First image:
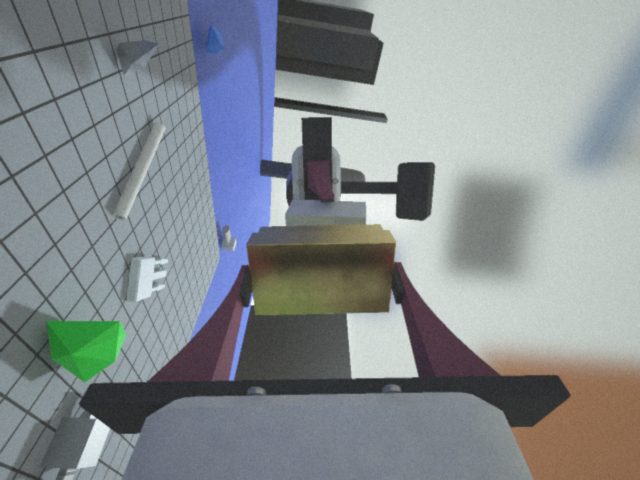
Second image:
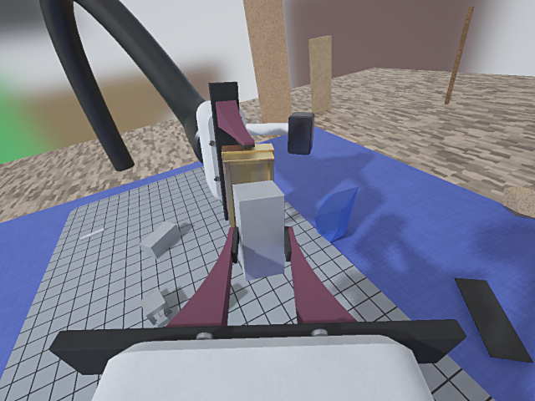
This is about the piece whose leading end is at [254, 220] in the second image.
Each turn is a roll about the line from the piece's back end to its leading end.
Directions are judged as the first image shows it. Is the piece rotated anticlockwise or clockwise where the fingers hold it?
Clockwise

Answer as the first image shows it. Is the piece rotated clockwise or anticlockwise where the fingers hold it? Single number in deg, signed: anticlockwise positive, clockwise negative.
-2
